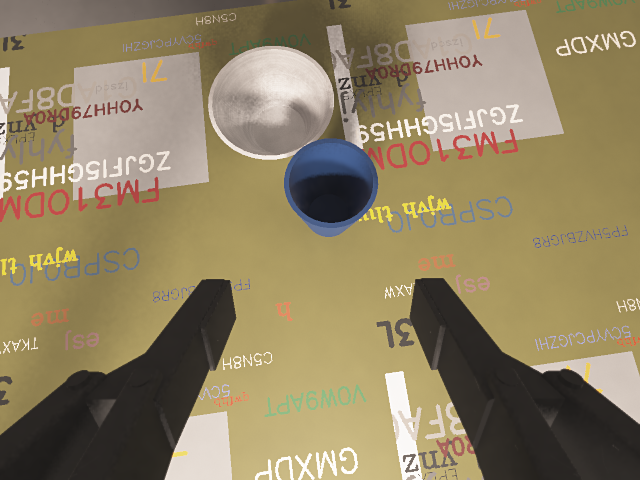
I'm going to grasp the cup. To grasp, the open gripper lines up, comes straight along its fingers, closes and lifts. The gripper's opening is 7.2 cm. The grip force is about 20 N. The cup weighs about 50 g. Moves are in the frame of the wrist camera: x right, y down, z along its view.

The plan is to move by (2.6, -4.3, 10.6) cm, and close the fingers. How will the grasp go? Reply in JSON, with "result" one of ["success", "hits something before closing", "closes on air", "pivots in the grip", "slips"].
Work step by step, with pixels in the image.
Open fingertips: (308, 215) and (401, 214)
Their height above the table: 6.0 cm
Way in: a finger hits the cup at (305, 220).
Answer: {"result": "hits something before closing"}
